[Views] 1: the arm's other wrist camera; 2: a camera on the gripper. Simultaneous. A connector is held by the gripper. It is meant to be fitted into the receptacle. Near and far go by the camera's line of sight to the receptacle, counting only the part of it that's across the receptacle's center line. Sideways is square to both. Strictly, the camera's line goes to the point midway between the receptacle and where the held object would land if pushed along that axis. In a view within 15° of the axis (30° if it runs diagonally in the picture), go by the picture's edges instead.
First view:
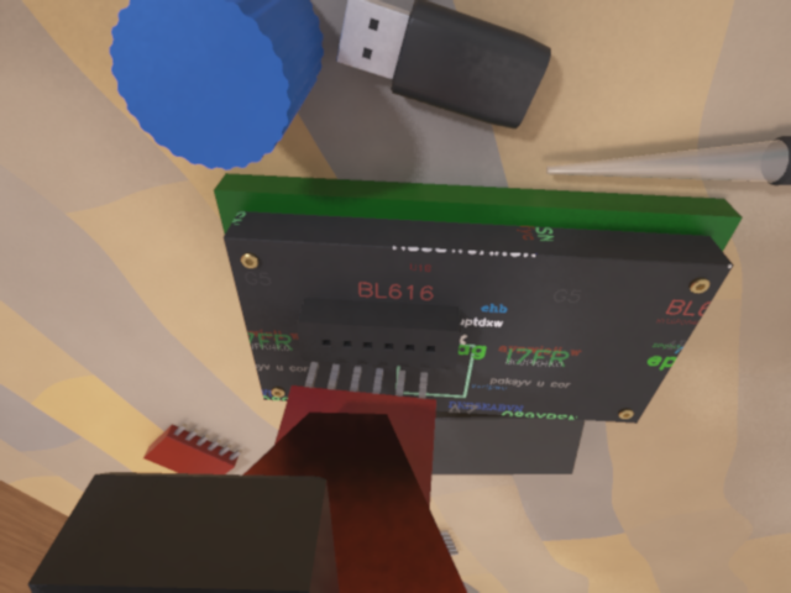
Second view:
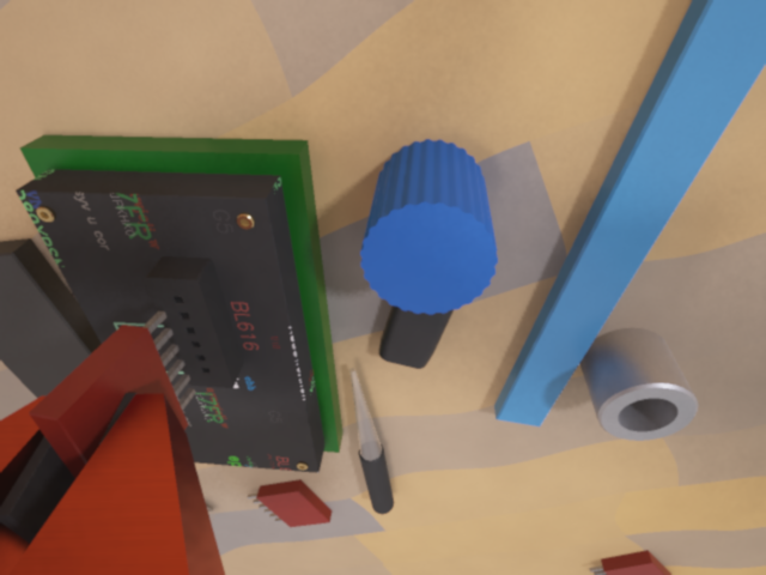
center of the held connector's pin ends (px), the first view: (369, 369)
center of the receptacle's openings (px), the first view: (378, 346)
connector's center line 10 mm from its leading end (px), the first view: (362, 408)
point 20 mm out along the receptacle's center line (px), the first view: (370, 415)
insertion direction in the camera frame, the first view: [0.06, -0.65, 0.76]
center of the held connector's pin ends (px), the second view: (178, 354)
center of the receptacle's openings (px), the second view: (192, 338)
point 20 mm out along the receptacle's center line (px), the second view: (155, 401)
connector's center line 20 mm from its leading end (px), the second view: (123, 420)
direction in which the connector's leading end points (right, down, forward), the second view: [0.23, -0.57, 0.79]
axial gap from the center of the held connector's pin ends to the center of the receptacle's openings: 7.2 mm
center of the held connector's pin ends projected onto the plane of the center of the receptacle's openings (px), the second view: (190, 334)
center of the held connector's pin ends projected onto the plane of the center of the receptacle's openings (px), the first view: (372, 346)
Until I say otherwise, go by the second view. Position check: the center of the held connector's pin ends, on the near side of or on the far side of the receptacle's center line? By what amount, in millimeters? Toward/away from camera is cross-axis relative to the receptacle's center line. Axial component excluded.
1.2 mm to the near side
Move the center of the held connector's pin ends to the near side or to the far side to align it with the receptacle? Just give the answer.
far side
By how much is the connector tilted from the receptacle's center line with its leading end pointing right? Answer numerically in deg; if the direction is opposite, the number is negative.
+8
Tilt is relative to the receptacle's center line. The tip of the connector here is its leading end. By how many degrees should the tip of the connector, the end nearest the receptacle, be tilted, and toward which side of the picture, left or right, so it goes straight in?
8° to the left
